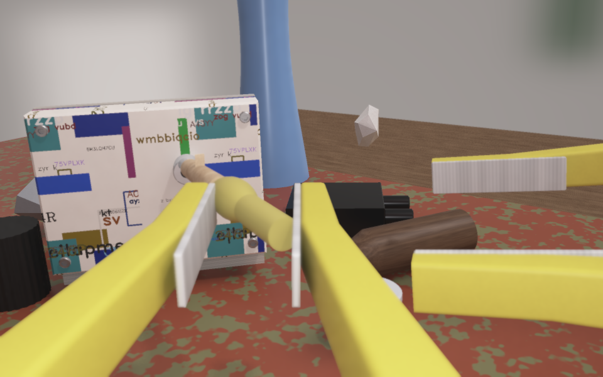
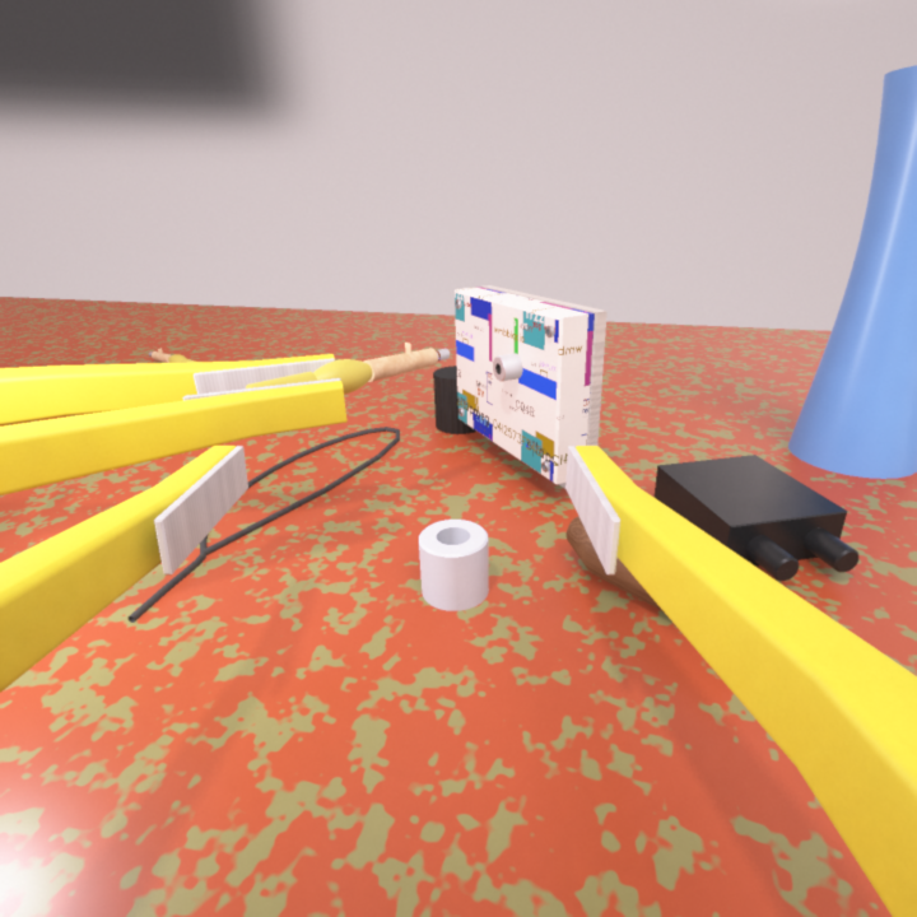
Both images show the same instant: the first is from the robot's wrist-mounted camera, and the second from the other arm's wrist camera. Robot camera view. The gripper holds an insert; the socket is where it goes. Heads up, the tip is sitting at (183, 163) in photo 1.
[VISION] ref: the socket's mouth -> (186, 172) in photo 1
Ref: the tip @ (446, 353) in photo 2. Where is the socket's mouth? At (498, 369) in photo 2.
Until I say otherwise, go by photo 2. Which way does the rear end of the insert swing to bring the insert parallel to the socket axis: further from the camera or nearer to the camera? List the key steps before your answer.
If it were straight, the insert would be seen about 66° from end-on
It's seen about 50° from end-on
Its rear end leans 66 - 50 = 16° nearer to the camera, so its tip points further from the camera
=> further
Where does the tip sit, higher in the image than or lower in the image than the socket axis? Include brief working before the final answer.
Tip at (446, 353), socket at (498, 369)
Gap along the axis ≈ 21.6 mm
Pushed straight in, it lands at (498, 346)
Its miss has a component of 22.7 px toward the top of the picture
Scale that way ≈ 2.66 px/mm
Offset = 22.7 / 2.66 = 8.5 mm
=> higher
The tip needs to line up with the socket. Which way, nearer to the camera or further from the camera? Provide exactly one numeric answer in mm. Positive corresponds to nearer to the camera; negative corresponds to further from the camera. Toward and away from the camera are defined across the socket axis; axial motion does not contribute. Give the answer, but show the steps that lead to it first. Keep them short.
Photo 2: tip at (446, 353), socket at (498, 369)
Photo 1: tip at (183, 163), socket at (186, 172)
Let g be the gap along the axis, d the offset away from photo 2's camera, and s the offset downward in photo 2
s ≈ -8.5 mm
In photo 2 it looks 17.7 mm out along the axis: 0.88 g + 0.47 d + 0.01 s = 17.7
In photo 1 it looks -1.0 mm across the axis (right is positive): -0.92 d + 0.38 s = -1.0
Solving: g = 21.5 mm, d = -2.4 mm
=> -2.4
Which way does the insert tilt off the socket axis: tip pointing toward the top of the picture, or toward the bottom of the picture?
up
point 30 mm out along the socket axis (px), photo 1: (186, 197)
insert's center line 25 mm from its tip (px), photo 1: (208, 181)
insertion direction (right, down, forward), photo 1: [-0.18, -0.30, 0.94]
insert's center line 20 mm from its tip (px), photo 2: (403, 363)
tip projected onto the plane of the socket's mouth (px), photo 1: (184, 148)
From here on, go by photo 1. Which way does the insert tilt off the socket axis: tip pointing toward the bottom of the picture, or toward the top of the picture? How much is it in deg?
2 deg down
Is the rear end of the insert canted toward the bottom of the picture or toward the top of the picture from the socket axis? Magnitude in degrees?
2 deg up
